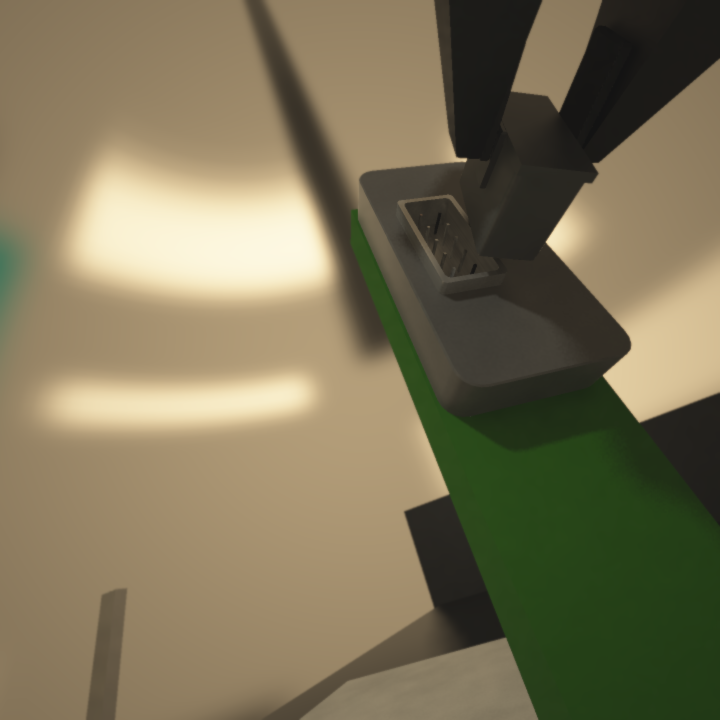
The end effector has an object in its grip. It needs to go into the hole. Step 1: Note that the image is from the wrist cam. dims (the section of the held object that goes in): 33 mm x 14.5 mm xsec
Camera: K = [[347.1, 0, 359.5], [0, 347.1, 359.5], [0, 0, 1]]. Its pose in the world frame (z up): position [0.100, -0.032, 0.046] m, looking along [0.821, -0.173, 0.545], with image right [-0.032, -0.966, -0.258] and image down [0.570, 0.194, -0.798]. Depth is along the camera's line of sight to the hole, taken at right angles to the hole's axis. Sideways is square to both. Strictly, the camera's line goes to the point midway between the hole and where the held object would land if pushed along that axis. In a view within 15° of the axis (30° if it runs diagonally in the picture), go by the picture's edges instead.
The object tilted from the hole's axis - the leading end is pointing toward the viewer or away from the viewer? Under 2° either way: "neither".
neither

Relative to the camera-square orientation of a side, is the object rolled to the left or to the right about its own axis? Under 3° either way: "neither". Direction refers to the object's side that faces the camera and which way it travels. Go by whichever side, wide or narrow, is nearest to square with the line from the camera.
Right

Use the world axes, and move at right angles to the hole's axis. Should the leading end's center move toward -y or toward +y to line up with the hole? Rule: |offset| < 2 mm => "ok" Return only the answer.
+y

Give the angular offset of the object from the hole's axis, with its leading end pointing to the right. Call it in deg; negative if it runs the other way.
-4

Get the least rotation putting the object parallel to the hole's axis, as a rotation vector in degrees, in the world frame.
[0, 3, -3]

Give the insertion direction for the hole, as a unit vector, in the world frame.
[1.00, 0.00, 0.00]

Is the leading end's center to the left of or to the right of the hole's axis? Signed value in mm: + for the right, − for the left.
10.1

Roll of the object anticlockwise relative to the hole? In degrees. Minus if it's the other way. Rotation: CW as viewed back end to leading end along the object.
-16

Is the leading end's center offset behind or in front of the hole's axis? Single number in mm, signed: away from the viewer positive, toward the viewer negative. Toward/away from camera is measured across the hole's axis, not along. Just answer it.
4.8

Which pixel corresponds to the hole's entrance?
[448, 233]

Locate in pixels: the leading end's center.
[493, 217]

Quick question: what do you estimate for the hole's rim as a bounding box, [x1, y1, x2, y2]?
[402, 197, 501, 278]

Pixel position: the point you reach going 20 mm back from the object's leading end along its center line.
[531, 135]

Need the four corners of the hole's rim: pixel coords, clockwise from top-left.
[402, 203], [448, 197], [501, 269], [447, 278]

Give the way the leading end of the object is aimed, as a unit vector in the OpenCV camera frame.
[-0.10, 0.54, 0.83]

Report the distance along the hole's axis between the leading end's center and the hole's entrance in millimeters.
4.7 mm

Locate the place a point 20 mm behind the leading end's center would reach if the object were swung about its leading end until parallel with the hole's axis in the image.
[525, 134]
